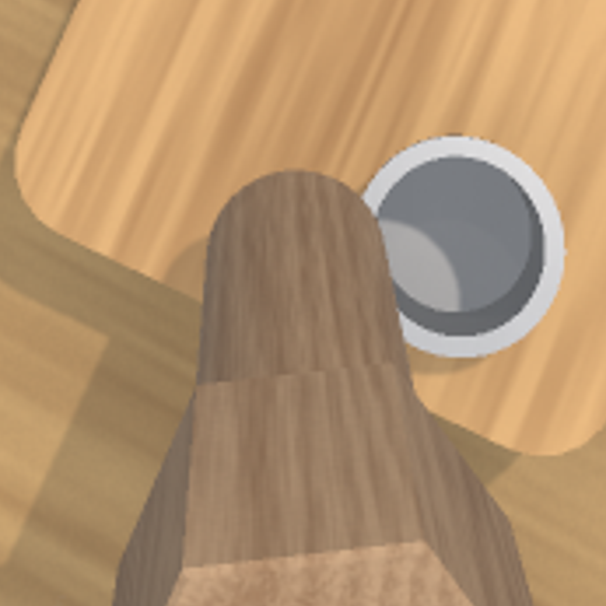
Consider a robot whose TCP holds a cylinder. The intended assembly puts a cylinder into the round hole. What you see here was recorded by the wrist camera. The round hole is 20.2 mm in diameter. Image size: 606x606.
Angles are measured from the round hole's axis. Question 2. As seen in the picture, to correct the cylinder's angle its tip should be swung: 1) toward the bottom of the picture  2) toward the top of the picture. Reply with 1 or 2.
1
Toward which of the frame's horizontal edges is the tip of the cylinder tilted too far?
Toward the top edge
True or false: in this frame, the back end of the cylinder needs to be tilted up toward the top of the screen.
True
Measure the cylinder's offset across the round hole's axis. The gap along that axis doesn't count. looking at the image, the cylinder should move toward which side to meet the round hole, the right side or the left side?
the right side
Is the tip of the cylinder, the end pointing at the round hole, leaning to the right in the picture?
No
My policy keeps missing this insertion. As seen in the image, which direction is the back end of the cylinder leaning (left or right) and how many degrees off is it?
Right, 4.4 degrees
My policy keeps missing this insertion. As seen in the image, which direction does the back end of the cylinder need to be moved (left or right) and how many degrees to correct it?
Left, 4.4 degrees
